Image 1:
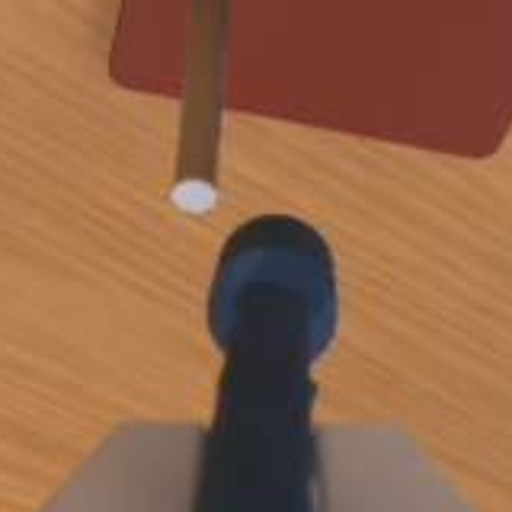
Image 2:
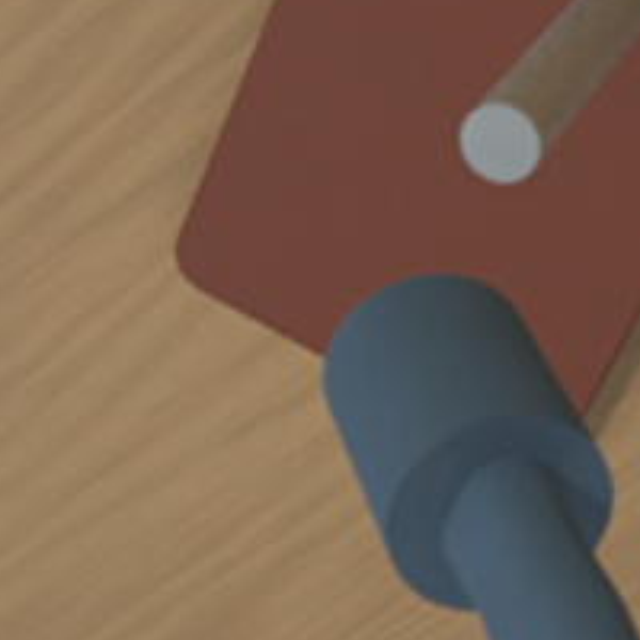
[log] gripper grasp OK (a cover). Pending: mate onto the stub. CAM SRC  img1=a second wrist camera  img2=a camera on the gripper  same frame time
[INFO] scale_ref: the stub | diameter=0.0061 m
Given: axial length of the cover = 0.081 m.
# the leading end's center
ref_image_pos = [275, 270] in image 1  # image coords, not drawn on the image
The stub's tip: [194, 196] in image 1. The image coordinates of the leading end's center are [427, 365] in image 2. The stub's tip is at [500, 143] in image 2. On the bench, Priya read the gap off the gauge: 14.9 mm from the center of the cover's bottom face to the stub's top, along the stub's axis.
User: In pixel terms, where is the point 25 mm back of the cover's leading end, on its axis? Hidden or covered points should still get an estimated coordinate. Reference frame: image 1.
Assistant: [270, 326]
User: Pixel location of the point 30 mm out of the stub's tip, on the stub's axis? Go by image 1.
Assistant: [179, 368]
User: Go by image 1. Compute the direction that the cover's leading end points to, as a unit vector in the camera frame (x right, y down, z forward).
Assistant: [0.03, -0.14, 0.99]
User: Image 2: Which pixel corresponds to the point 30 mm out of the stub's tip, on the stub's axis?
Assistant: [362, 307]
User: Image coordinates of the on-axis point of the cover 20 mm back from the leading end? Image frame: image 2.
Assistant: [505, 524]
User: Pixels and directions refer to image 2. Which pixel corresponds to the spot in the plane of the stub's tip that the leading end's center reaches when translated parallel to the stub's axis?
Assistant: [488, 282]
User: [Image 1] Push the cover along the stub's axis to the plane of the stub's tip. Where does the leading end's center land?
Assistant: [276, 191]
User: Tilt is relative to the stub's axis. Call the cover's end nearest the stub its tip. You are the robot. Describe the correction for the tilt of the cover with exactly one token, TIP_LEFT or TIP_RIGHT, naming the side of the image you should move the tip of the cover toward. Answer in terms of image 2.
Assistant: TIP_RIGHT
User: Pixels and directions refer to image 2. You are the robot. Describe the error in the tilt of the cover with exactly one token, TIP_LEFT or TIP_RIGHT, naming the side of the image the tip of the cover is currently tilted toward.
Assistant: TIP_LEFT
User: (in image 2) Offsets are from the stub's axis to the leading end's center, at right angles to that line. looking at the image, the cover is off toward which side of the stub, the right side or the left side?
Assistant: the left side
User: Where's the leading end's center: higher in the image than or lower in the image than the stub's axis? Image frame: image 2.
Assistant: lower
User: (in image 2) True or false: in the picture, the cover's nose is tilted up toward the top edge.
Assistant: True
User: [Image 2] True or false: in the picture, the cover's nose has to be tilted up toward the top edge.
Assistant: False
